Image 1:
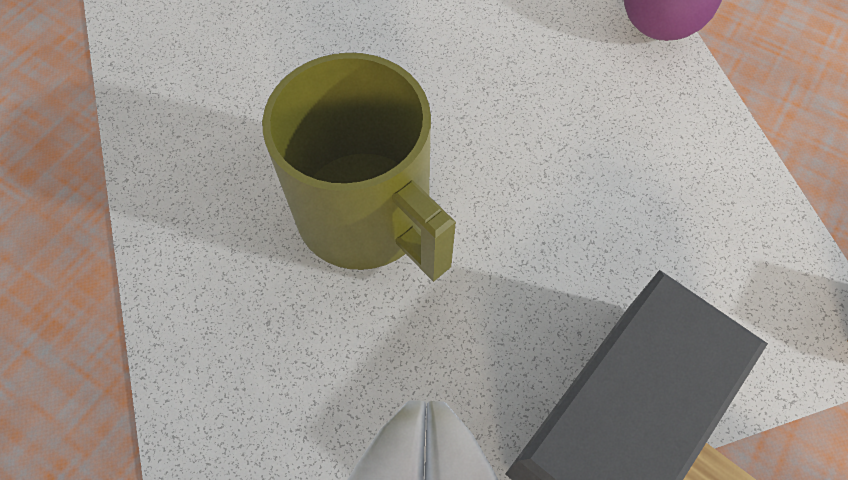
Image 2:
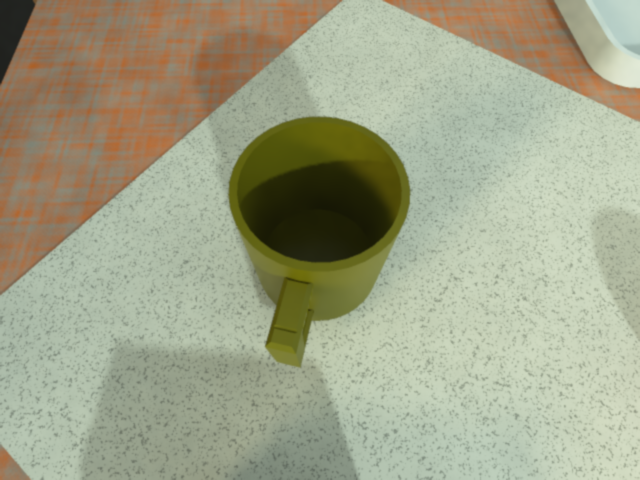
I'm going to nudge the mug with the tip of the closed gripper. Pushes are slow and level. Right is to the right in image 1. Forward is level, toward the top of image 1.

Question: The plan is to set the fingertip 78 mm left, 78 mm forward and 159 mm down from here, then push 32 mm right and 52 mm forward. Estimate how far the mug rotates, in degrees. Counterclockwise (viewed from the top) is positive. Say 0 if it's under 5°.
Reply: -6
